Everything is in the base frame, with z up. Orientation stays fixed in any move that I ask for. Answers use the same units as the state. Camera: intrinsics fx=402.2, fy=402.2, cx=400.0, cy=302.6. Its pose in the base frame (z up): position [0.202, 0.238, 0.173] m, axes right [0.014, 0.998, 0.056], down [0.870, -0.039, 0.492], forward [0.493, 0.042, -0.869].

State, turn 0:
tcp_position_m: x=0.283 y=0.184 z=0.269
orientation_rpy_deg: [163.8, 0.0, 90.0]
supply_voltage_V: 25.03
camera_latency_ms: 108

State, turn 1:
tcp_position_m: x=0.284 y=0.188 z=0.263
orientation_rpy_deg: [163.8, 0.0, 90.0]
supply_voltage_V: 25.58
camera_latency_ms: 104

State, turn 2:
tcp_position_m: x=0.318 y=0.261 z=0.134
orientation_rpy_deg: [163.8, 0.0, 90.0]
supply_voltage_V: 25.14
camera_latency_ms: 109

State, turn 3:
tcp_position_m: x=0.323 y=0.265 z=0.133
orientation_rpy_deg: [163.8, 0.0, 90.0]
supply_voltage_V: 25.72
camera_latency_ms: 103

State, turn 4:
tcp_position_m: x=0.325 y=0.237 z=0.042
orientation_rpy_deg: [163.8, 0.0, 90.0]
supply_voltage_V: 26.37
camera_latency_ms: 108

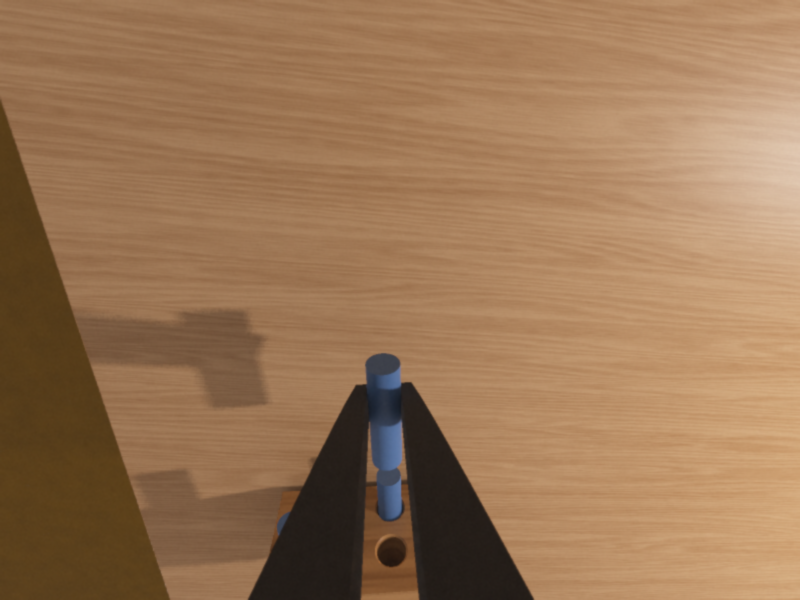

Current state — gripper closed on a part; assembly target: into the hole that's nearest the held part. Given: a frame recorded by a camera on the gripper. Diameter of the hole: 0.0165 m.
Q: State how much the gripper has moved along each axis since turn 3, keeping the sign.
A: x=0.002 y=-0.028 z=-0.091
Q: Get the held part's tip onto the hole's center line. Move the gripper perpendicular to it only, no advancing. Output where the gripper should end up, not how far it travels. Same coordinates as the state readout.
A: x=0.325 y=0.237 z=0.043
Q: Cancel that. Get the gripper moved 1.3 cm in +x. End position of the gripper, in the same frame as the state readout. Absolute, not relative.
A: x=0.338 y=0.237 z=0.042
